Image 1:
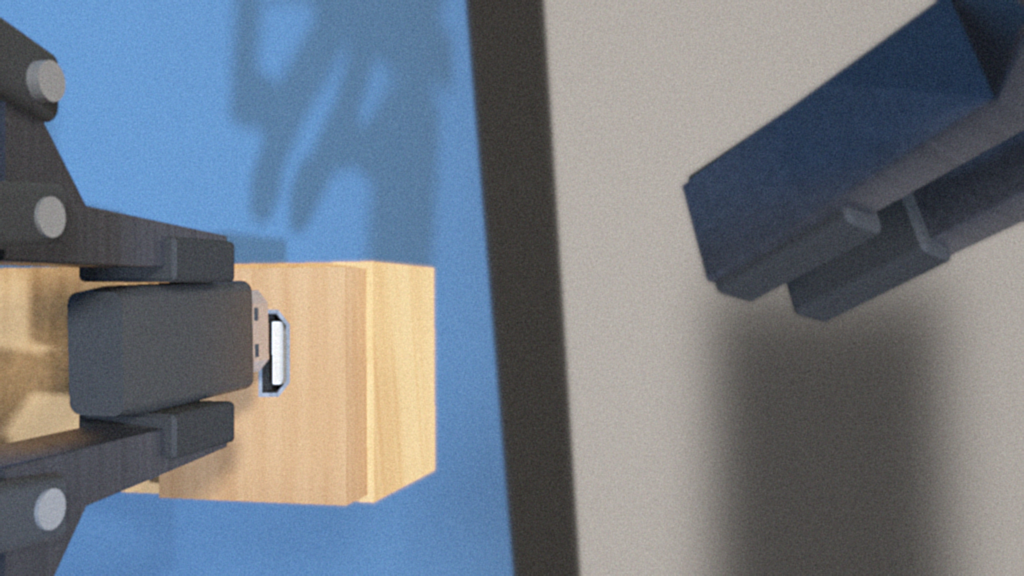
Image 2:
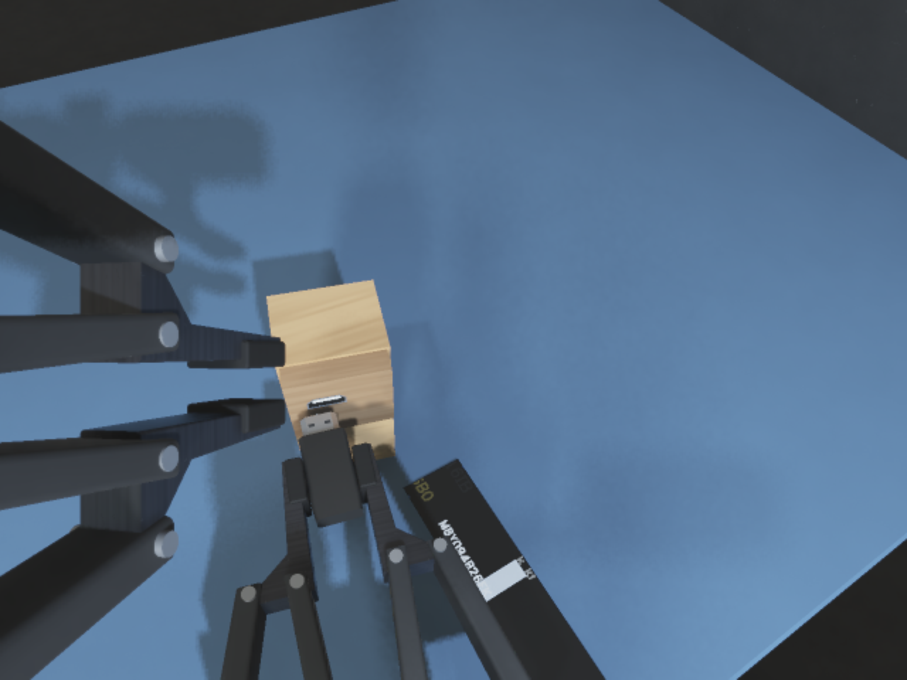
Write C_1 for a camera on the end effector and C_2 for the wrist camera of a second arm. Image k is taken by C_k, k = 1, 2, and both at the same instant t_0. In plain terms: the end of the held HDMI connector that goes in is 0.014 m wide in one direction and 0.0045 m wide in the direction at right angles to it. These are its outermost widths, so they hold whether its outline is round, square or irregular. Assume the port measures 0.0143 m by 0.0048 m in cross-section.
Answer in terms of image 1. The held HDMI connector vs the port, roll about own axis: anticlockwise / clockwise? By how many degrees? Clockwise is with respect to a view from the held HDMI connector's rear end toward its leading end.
Clockwise, 0.6°

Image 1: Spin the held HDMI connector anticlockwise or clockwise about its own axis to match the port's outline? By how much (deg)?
Anticlockwise, 0.6°

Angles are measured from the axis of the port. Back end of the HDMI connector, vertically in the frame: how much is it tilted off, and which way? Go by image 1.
2.5°, down

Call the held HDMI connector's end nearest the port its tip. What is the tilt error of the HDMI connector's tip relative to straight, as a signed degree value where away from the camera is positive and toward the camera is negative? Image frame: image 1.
-2.2°

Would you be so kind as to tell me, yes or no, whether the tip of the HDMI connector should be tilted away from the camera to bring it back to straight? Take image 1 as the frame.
Yes
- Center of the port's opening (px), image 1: (274, 353)
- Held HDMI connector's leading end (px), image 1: (257, 330)
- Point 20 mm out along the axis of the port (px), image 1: (216, 359)
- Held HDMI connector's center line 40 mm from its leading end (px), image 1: (107, 352)
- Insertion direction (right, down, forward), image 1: [0.23, 0.01, 0.97]
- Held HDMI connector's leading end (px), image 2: (318, 417)
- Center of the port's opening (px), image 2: (326, 401)
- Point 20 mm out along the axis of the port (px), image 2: (334, 444)
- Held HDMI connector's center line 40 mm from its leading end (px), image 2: (338, 511)
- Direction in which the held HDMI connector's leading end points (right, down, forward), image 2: [-0.30, -0.79, 0.53]
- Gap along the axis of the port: 0.0065 m
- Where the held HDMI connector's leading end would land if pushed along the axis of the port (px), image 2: (315, 403)
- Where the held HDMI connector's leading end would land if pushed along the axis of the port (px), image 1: (274, 329)
